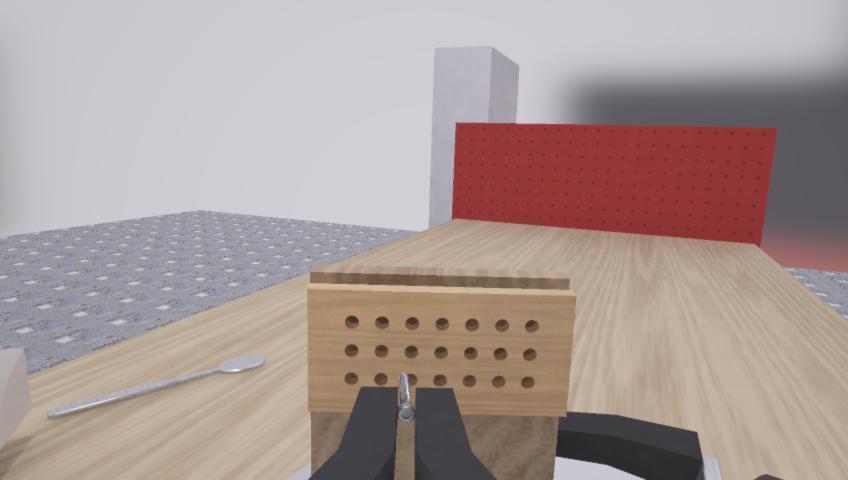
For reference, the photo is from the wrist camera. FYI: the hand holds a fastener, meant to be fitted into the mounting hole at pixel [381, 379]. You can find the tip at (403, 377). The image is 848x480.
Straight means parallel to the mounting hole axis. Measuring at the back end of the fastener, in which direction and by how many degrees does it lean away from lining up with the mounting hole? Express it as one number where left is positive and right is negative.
-3.3°

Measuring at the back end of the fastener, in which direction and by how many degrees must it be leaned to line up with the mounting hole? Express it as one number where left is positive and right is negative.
+3.3°

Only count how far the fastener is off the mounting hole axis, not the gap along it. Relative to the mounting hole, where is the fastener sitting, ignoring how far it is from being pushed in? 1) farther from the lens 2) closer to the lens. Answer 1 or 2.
2

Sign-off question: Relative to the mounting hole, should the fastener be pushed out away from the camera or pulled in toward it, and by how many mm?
Out away from the camera, 3.4 mm
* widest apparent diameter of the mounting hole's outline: 14 px
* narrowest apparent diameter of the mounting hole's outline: 13 px
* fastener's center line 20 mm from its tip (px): (406, 412)
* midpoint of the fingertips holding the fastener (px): (406, 406)
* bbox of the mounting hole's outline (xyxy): [374, 373, 387, 385]
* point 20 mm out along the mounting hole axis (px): (376, 411)
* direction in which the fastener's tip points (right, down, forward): [-0.07, -0.21, 0.97]
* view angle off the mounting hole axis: 25.1 degrees
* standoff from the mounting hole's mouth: 4.8 mm
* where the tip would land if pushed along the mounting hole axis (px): (403, 370)
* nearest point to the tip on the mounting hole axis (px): (380, 386)
